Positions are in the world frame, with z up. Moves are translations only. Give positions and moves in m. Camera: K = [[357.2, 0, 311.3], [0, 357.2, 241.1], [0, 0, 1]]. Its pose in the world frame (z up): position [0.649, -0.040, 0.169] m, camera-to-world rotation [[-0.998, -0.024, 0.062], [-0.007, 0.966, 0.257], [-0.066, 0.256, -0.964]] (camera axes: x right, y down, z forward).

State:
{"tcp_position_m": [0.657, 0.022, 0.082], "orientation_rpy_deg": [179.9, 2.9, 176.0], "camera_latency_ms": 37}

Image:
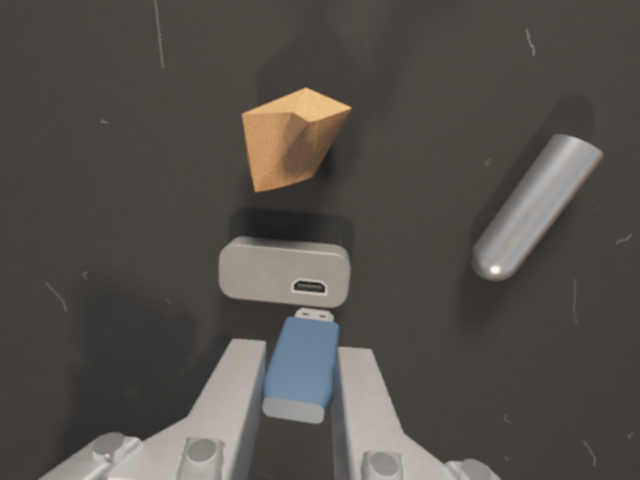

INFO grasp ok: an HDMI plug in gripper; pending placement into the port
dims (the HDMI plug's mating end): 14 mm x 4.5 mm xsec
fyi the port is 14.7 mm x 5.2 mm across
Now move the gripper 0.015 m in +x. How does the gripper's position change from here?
[0.015, 0.000, 0.000]

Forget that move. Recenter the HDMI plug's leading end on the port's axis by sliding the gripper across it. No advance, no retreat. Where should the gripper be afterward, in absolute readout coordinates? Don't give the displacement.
[0.661, 0.024, 0.082]

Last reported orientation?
[179.9, 2.9, 176.0]
